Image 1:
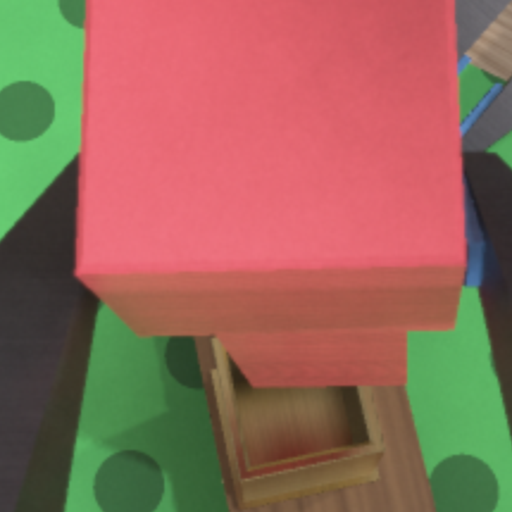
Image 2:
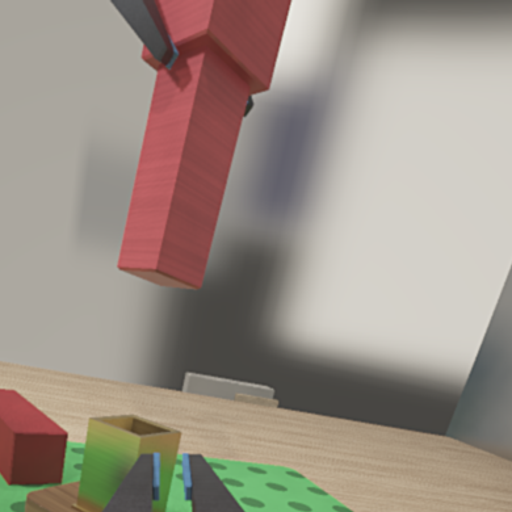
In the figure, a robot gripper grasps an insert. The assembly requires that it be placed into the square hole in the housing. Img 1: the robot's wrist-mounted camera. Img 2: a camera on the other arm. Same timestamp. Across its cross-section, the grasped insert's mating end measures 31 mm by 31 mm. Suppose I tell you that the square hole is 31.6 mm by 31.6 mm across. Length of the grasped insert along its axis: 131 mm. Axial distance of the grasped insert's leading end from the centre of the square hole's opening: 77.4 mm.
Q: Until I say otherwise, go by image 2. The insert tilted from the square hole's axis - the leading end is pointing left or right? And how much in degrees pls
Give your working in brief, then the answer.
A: Leading end at (158, 279)
50 mm back along its center line: (182, 172)
If it were straight, that would be at (177, 168)
The difference has a component of 5.7 px right
At about 2.1 px/mm, that's 5.7 / 2.1 = 2.7 mm
Its top leans asin(2.7 / 50) = 3° that way, so its leading end points left
So: Left, 3°
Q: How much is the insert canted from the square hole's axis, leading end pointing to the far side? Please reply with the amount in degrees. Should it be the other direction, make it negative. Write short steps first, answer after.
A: Leading end at (158, 279)
50 mm back along its center line: (182, 172)
If it were straight, that would be at (177, 168)
The difference has a component of 2.4 px to the far side
At about 0.6 px/mm, that's 2.4 / 0.6 = 4.0 mm
Its top leans asin(4.0 / 50) = 5° that way, so its leading end points to the near side
So: -5
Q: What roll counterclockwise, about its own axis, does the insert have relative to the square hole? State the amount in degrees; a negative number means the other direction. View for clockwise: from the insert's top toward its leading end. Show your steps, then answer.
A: Across its leading end, its midline runs from (136, 271) to (178, 287)
Matched to the square hole, that would run from (141, 271) to (174, 287)
So it's rolled about 12° clockwise
So: -12
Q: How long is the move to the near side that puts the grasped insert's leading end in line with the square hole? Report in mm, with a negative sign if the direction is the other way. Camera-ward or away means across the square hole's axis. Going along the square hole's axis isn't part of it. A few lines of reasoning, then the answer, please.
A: Leading end at (158, 279), square hole at (136, 424)
Gap along the axis ≈ 77.4 mm
Pushed straight in, it lands at (132, 426)
Its miss has a component of 2.6 px to the near side
Scale that way ≈ 0.41 px/mm
Offset = 2.6 / 0.41 = 6.3 mm
So: -6.3
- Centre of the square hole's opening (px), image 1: (297, 393)
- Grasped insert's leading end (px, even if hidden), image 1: (328, 312)
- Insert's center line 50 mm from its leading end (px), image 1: (313, 253)
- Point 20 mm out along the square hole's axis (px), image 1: (298, 379)
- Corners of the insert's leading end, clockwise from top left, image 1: (259, 246), (396, 243), (400, 380), (259, 382)
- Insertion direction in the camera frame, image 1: [0.01, 0.31, 0.95]
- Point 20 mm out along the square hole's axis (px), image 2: (142, 390)
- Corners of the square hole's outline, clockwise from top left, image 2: (97, 418), (133, 415), (174, 430), (139, 434)
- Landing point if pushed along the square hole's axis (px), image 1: (317, 379)
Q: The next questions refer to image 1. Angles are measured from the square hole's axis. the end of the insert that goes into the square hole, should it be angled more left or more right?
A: left
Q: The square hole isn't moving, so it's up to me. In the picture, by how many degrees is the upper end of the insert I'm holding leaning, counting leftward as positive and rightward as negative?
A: 5°
